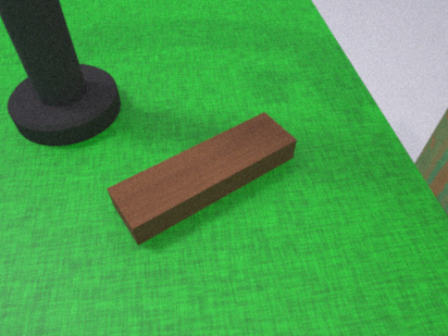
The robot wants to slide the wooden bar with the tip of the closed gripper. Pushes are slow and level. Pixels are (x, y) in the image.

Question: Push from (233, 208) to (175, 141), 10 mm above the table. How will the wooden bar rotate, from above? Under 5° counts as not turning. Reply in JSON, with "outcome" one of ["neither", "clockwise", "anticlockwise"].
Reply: {"outcome": "clockwise"}
